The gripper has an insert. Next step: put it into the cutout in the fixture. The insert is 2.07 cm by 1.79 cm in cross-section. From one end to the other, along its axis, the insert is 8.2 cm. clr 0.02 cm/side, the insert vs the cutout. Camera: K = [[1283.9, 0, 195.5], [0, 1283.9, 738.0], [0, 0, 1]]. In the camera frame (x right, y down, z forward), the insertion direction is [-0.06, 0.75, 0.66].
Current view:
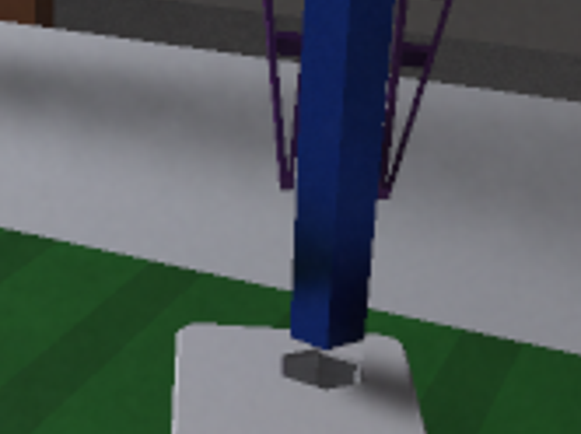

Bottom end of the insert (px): (327, 328)
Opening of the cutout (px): (322, 368)
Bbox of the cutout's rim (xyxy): [285, 350, 360, 386]
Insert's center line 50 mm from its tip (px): (341, 114)
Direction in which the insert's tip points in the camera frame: [0.02, 0.68, 0.73]
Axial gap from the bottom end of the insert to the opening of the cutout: 9.6 mm
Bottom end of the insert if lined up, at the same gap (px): (327, 330)
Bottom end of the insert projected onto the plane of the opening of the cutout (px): (322, 365)
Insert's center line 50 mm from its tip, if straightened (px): (357, 107)
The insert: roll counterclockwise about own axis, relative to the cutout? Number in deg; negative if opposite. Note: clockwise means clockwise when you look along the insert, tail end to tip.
-5
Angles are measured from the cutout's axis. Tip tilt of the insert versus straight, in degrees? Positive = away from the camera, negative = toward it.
+6°
